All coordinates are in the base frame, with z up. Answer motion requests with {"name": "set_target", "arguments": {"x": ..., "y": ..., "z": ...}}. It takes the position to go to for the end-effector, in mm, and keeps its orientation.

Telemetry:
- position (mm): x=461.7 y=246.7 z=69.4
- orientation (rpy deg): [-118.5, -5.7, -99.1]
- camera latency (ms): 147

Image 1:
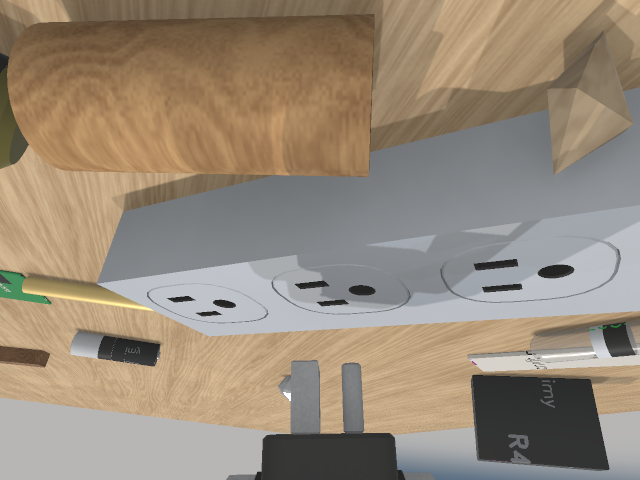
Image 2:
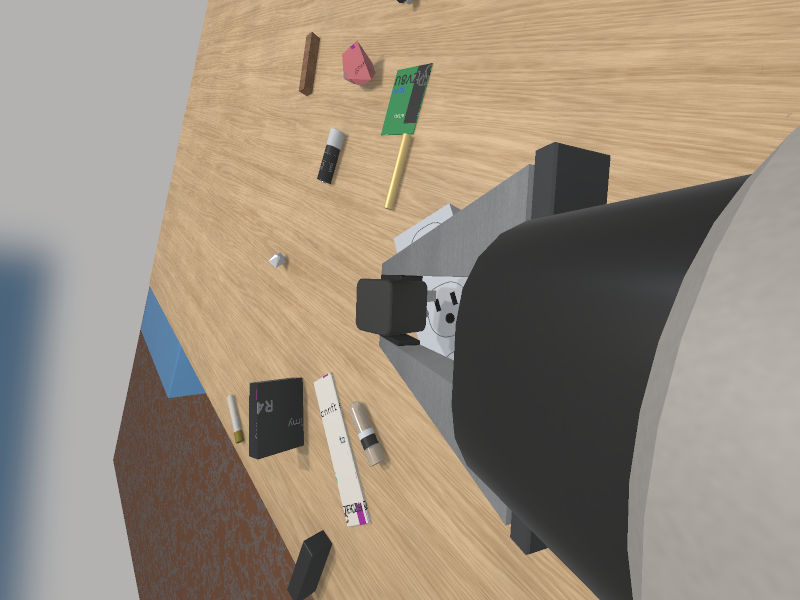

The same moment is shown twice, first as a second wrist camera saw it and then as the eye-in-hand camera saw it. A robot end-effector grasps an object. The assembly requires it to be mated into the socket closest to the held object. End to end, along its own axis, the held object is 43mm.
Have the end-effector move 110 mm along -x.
{"name": "set_target", "arguments": {"x": 351.7, "y": 246.7, "z": 69.4}}

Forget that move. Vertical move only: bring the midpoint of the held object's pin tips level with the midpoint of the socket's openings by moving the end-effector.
{"name": "set_target", "arguments": {"x": 461.7, "y": 246.7, "z": 52.0}}
